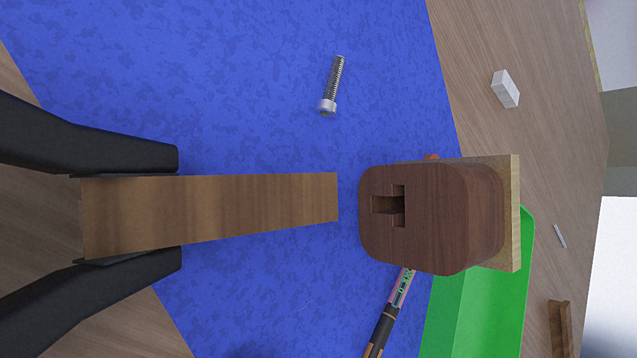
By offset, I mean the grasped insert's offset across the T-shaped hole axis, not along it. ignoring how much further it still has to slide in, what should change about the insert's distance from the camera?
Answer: make it closer
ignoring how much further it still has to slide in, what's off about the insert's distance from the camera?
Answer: it's too far
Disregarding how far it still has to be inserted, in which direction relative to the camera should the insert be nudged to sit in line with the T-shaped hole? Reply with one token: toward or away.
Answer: toward
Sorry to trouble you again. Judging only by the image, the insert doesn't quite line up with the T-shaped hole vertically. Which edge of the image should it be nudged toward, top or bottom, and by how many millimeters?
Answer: Bottom, 6.8 mm
